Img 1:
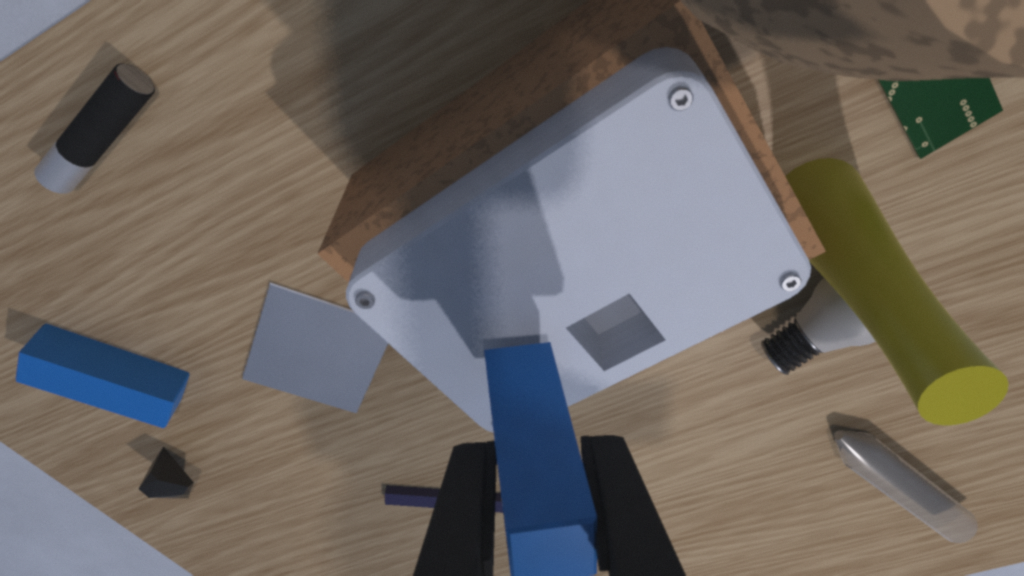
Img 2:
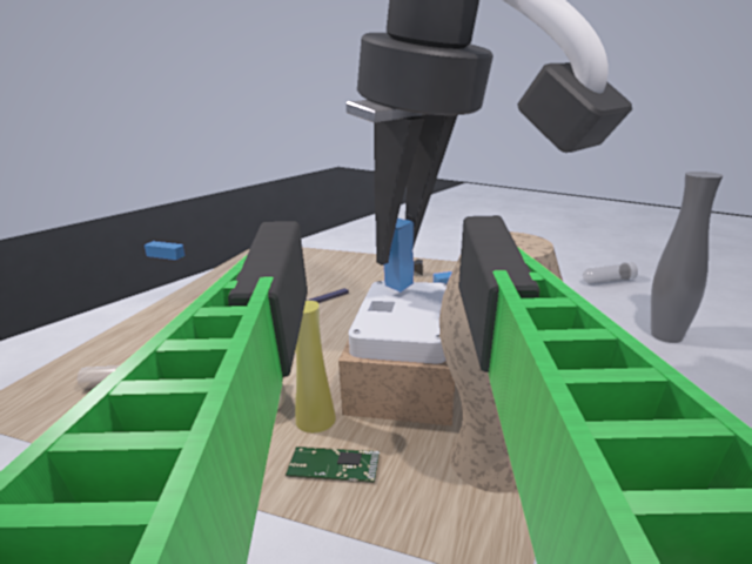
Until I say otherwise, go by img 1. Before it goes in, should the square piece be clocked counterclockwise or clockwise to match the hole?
counterclockwise
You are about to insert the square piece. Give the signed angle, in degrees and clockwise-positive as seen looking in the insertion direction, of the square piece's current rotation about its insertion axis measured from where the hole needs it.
+33°
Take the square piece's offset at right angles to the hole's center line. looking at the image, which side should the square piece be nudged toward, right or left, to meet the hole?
right
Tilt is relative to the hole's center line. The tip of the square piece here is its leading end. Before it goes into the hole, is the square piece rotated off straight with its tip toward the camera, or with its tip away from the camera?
It's rotated with its tip away from the camera.
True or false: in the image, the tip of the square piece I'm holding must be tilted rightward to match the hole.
True
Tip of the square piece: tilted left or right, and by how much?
Left by 7°
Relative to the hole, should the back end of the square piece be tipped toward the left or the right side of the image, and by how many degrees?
Toward the left side, 7 degrees
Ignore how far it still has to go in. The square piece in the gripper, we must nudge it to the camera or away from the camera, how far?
To the camera, 2 mm.
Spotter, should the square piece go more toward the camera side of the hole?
Yes
